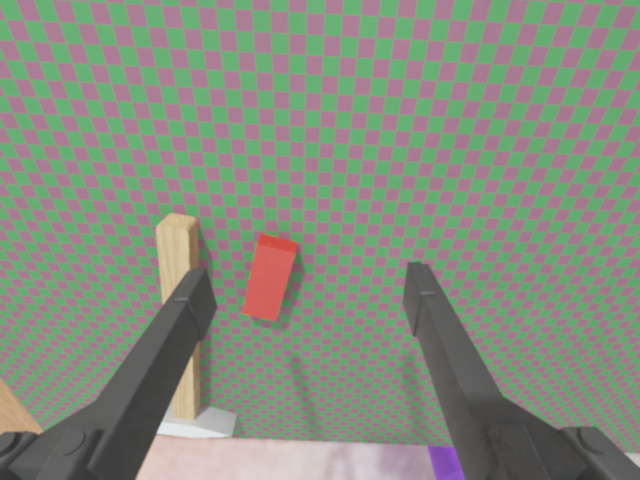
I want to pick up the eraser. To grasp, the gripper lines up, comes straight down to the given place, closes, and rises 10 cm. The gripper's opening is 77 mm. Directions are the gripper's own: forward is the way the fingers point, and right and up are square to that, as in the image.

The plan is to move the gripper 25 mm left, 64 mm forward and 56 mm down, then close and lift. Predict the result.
It's held firmly, and lifts cleanly.
